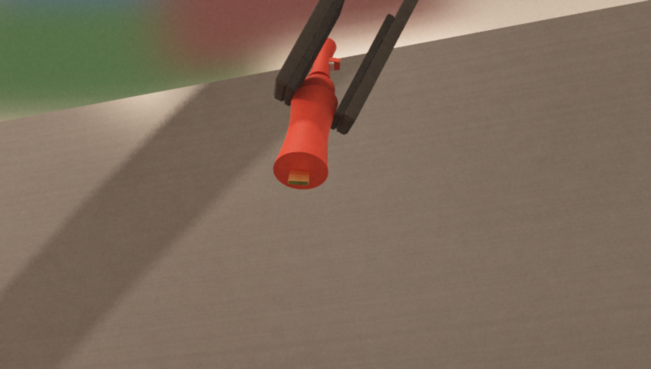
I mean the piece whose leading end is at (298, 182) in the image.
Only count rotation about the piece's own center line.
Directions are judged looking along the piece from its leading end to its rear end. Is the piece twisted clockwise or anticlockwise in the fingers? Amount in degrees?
23° anticlockwise

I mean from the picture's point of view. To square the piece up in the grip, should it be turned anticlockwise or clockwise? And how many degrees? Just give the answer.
23° clockwise
